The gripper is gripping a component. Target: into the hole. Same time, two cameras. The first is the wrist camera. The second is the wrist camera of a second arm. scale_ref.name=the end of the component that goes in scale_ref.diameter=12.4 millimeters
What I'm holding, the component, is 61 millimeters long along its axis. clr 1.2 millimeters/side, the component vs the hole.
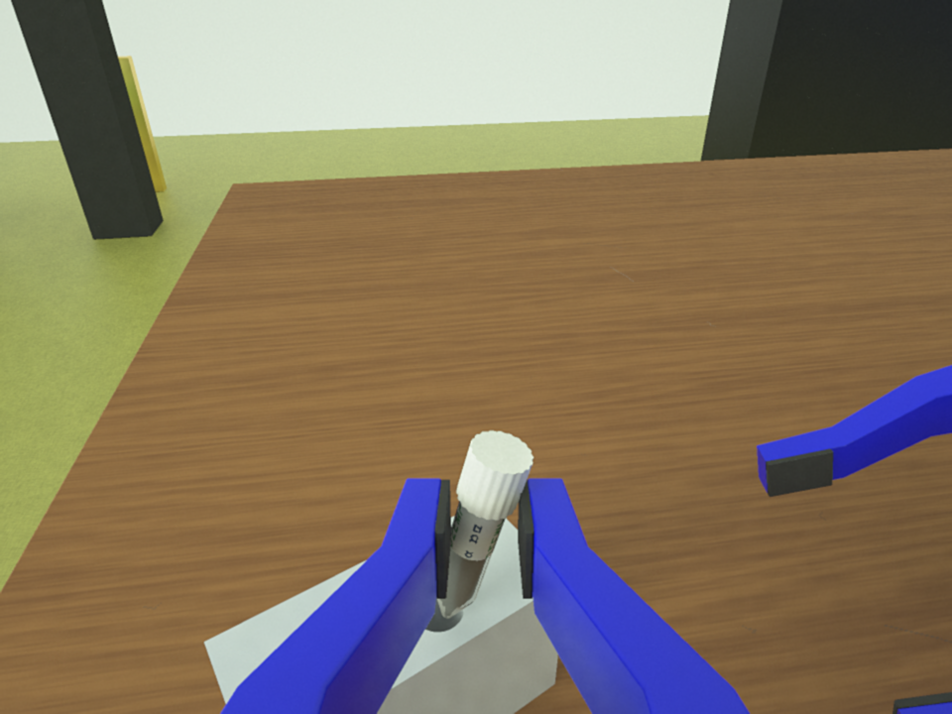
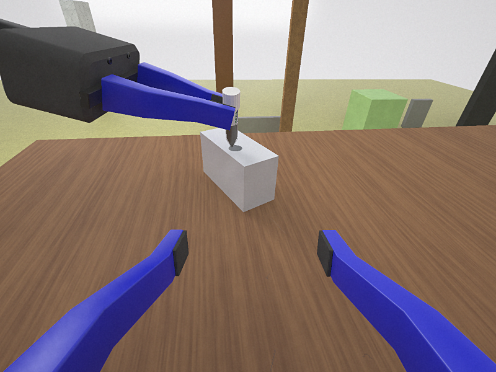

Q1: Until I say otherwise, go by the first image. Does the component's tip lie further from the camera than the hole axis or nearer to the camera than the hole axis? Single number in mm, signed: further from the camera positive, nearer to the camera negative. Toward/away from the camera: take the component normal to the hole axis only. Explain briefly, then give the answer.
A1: The first image: lower end at (447, 613), hole at (438, 609)
The second image: lower end at (231, 146), hole at (235, 148)
Let g be the gap along the axis, d the offset away from the first image's camera, and s the offset to the right in the first image
s ≈ 2.3 mm
In the first image it looks -1.2 mm out along the axis: 0.59 g + 0.81 d - 0.01 s = -1.2
In the second image it looks 1.6 mm out along the axis: 0.9 g + 0.01 d - 0.44 s = 1.6
Solving: g = 2.9 mm, d = -3.6 mm
Answer: -3.6
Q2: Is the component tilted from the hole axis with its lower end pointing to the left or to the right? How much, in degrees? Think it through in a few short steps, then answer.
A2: Lower end at (447, 613)
50 mm back along its center line: (490, 486)
If it were straight, that would be at (441, 484)
The difference has a component of 49.0 px to the right
At about 4.07 px/mm, that's 49.0 / 4.07 = 12.0 mm
Its back end leans asin(12.0 / 50) = 14° that way, so its lower end points to the left
Answer: left, 14 deg
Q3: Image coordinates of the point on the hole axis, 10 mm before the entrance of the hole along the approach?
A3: (437, 587)
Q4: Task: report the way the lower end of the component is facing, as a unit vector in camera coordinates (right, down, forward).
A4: [-0.24, 0.83, 0.50]
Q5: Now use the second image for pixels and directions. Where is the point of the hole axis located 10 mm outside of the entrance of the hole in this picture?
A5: (235, 139)
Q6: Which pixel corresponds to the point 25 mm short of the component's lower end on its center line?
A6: (231, 126)
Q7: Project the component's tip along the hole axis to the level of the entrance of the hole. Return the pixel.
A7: (231, 149)
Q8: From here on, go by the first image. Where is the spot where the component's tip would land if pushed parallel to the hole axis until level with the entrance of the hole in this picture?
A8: (447, 620)
